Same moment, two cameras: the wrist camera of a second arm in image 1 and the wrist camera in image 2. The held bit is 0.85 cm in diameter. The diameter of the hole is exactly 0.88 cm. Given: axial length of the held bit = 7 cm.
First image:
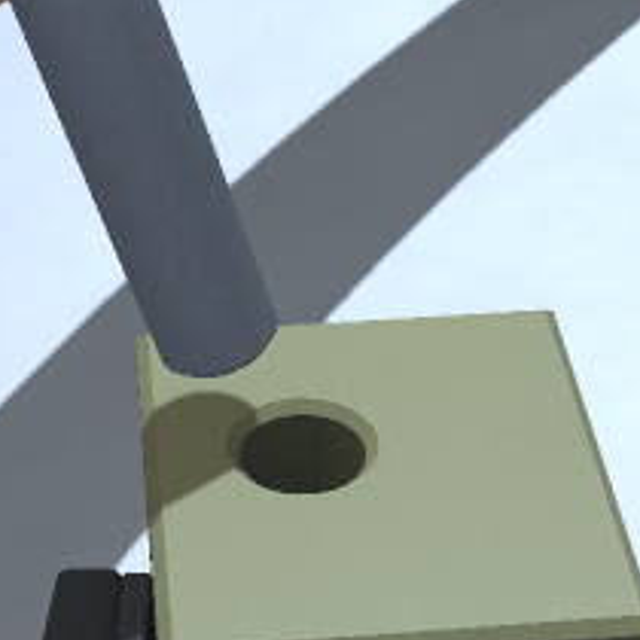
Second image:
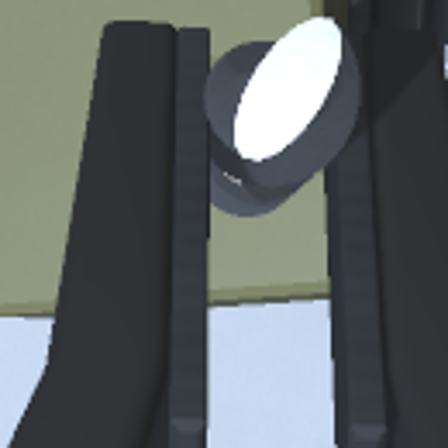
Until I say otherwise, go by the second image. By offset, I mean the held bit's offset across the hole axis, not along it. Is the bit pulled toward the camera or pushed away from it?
pulled
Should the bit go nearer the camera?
No
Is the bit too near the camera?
Yes
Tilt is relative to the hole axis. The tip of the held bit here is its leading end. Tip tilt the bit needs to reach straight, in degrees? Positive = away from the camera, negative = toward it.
-16.1°
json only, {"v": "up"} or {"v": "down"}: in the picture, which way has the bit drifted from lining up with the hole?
{"v": "down"}
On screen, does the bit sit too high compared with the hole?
No
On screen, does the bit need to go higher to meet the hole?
Yes
